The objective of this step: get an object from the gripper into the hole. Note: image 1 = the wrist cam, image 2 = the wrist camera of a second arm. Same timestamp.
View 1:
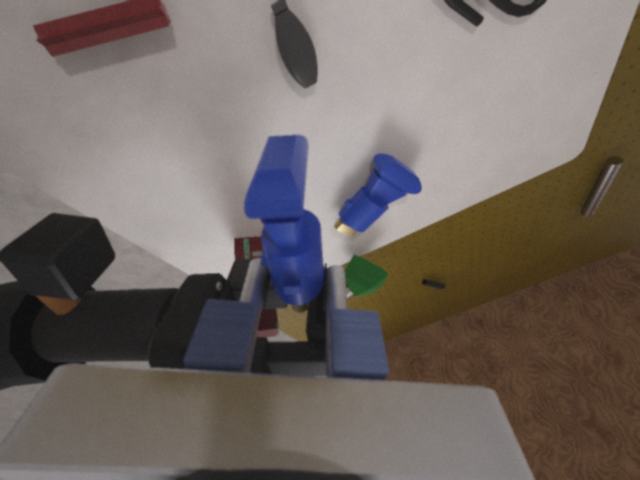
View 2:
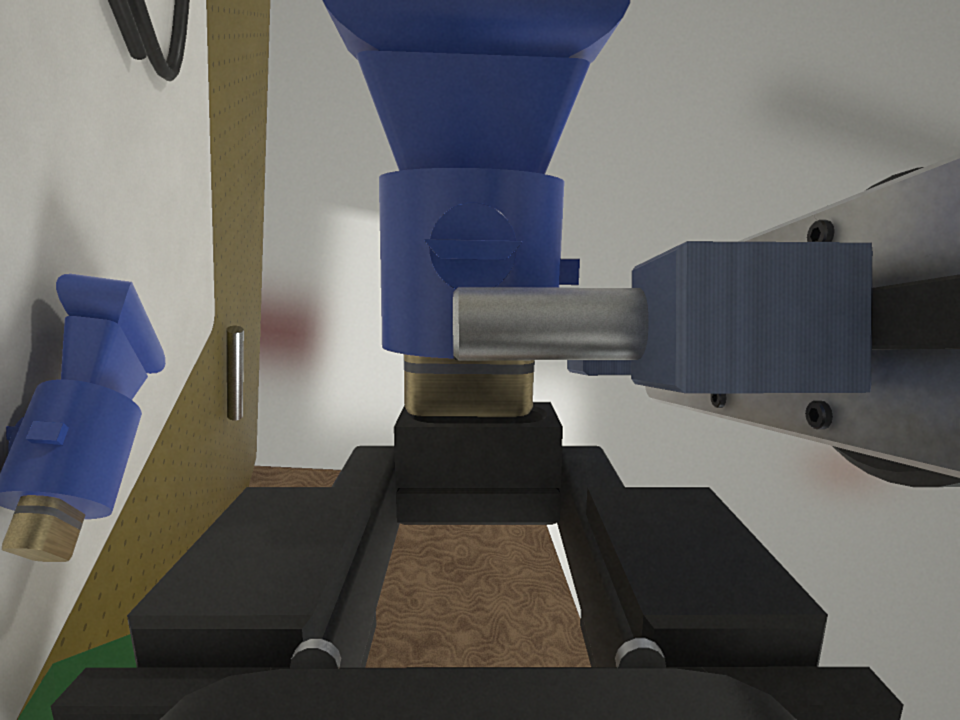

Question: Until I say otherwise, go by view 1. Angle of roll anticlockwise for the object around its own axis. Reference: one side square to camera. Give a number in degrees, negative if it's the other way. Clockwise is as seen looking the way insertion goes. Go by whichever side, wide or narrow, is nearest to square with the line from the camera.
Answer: -10

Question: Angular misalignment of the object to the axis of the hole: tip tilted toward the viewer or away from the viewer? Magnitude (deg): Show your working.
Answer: If it were straight, the object would be seen about 40° from end-on
It's seen about 39° from end-on
Its rear end leans 40 - 39 = 1° toward the viewer, so its tip points away from the viewer
Final answer: 1° away

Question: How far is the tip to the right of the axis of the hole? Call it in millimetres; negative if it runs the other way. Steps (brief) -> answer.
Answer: Tip at (301, 293), hole at (325, 301)
Gap along the axis ≈ 4.9 mm
Pushed straight in, it lands at (302, 298)
Its miss has a component of 22.3 px to the left
Scale that way ≈ 1.78 px/mm
Offset = 22.3 / 1.78 = 12.5 mm
Final answer: -12.5

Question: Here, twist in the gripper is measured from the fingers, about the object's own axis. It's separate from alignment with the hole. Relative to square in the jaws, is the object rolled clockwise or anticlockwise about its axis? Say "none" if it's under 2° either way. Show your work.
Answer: Across its tip, its midline runs from (293, 293) to (309, 293)
Square in the fingers, that would run from (293, 293) to (309, 293)
So it's rolled about 0°
Final answer: none

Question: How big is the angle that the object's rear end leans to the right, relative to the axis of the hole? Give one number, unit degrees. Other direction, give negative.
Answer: 1

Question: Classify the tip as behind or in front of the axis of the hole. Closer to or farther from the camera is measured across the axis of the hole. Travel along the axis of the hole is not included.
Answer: Behind

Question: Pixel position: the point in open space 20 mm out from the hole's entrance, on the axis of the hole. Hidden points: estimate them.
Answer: (322, 277)

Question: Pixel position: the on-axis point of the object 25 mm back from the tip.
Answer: (296, 261)

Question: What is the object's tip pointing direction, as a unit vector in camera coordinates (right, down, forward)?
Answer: [0.06, 0.75, 0.65]

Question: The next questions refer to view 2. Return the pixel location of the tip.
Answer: (468, 410)

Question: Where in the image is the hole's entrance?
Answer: (478, 413)

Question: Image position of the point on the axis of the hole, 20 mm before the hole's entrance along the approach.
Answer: (478, 328)

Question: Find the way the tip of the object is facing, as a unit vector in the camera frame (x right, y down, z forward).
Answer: [-0.02, 0.98, 0.18]

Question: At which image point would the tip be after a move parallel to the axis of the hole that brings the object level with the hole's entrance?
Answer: (468, 432)

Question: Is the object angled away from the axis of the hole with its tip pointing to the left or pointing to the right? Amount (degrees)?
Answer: 1° left

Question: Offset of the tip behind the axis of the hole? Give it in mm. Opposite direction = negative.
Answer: -13.1

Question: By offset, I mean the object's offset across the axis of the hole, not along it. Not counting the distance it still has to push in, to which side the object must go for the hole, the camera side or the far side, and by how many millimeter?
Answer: To the far side, 13.1 mm.
